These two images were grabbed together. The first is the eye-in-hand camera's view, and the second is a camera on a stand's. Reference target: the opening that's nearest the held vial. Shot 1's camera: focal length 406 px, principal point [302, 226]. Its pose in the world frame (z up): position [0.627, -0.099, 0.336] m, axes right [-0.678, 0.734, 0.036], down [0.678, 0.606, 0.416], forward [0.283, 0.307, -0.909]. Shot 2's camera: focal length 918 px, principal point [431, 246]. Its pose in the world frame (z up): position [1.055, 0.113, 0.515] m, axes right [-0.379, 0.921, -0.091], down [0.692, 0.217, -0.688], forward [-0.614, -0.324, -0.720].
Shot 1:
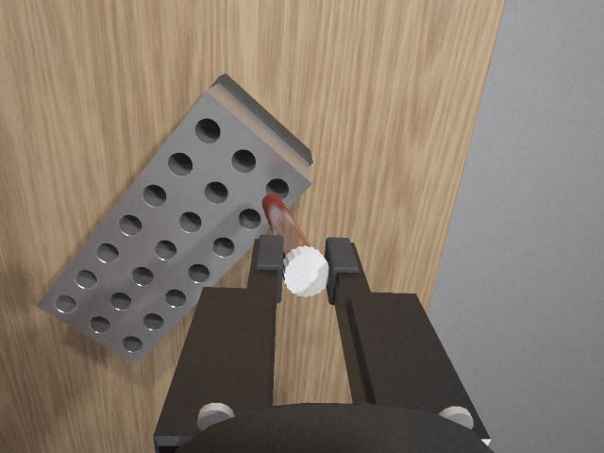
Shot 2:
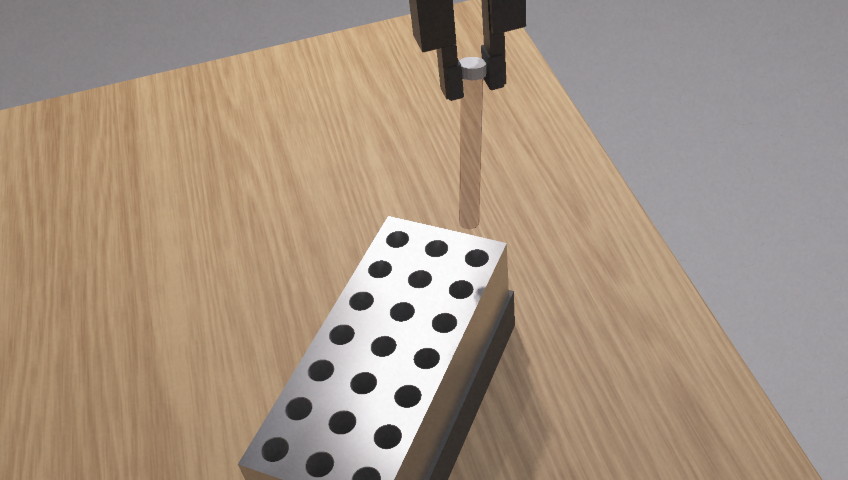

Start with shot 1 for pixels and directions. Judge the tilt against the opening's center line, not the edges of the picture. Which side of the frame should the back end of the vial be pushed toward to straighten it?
Left
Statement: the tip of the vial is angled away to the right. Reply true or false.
false
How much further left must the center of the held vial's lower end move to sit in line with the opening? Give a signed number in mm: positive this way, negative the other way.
-2.5
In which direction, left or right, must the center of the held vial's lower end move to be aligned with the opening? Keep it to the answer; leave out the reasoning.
right
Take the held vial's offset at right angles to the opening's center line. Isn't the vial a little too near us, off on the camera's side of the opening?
Yes
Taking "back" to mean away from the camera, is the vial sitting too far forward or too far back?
too far forward
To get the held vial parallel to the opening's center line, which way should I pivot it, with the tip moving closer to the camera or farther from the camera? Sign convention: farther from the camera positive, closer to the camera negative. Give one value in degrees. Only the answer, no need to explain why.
-9
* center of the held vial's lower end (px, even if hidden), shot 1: [272, 203]
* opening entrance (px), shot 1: [277, 189]
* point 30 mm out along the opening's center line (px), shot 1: [276, 207]
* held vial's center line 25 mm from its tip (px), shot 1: [277, 214]
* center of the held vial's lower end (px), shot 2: [469, 224]
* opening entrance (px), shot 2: [476, 258]
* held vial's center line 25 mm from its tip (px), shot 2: [469, 189]
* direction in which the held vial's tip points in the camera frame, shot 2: [0.01, 0.81, 0.58]
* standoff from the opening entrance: 29.2 mm
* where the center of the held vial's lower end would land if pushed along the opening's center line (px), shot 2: [471, 256]
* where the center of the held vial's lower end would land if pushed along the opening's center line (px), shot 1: [273, 186]
